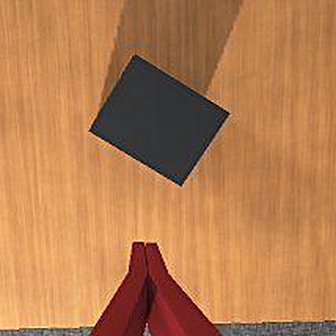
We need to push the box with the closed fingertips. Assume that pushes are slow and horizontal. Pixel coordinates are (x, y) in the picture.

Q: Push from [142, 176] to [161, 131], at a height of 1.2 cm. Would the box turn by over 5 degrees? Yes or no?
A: Yes

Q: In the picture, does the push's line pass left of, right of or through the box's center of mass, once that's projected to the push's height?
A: Right of it

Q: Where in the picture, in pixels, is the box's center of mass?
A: [153, 114]
